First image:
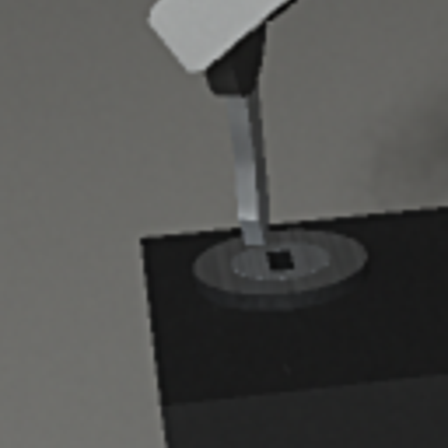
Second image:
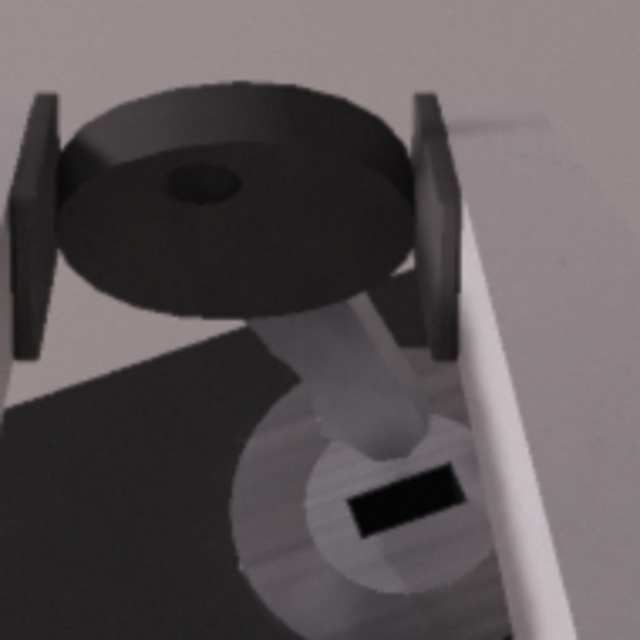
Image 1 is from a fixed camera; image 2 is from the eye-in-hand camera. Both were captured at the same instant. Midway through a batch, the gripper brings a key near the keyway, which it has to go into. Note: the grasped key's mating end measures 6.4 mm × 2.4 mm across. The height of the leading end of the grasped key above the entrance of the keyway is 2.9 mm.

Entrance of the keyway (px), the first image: (280, 261)
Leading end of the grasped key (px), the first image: (256, 240)
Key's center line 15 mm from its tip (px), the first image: (245, 130)
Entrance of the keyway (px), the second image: (406, 500)
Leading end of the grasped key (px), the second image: (390, 441)
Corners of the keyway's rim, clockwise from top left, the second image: (344, 499), (450, 461), (468, 502), (361, 540)
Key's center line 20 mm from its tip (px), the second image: (293, 294)
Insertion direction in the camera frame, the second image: [0.11, 0.58, 0.81]
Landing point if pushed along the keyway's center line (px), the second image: (393, 464)
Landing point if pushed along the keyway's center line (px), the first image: (259, 262)

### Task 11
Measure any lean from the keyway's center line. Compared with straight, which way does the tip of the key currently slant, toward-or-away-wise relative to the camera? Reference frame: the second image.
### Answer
Away from the camera

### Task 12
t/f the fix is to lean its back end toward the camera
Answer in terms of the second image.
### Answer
false

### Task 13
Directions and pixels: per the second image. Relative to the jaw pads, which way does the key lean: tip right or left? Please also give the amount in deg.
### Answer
Right, 18 deg

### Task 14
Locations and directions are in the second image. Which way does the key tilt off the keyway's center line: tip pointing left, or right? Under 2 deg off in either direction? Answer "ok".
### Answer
Right

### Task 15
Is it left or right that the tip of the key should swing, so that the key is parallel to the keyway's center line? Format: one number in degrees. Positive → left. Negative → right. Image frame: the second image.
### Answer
12

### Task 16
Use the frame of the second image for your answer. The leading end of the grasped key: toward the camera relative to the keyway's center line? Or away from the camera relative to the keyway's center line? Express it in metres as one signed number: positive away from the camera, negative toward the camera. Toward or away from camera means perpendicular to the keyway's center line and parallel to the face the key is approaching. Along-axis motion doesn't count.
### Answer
0.0026

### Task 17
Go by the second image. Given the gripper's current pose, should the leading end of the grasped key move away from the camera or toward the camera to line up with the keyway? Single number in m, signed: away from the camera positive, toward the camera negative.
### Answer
-0.0026

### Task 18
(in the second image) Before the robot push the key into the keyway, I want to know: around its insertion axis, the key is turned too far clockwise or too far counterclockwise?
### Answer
Too far clockwise

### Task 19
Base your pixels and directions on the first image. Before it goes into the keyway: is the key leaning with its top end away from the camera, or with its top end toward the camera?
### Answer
toward

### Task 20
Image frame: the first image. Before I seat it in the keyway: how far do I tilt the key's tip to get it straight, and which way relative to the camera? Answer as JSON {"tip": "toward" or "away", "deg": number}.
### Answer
{"tip": "toward", "deg": 12}
